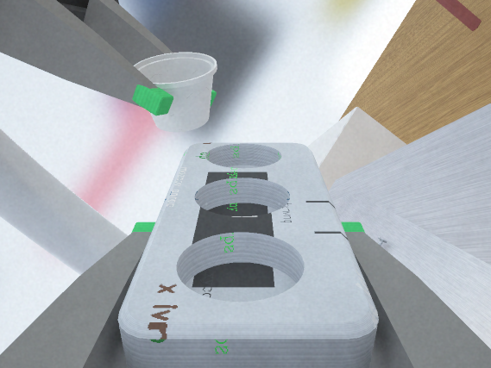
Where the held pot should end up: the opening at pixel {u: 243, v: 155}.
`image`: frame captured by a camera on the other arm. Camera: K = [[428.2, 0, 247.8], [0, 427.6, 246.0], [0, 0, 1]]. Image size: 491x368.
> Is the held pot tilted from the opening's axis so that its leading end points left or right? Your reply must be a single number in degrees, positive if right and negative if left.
+4

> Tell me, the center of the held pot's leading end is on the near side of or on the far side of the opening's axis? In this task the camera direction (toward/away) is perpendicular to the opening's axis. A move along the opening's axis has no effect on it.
Far side

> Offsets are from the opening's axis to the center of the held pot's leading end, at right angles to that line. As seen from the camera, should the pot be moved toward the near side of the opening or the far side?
near

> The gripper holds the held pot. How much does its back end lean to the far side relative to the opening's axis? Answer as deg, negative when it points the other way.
-11

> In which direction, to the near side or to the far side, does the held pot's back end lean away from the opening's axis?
Near side
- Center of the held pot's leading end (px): [182, 119]
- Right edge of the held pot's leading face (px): [208, 117]
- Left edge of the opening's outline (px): [205, 156]
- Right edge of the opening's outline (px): [281, 153]
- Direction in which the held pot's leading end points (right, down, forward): [0.06, 0.74, 0.67]
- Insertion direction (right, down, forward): [0.00, 0.86, 0.51]
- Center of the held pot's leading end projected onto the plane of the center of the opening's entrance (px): [183, 130]
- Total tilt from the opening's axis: 12°
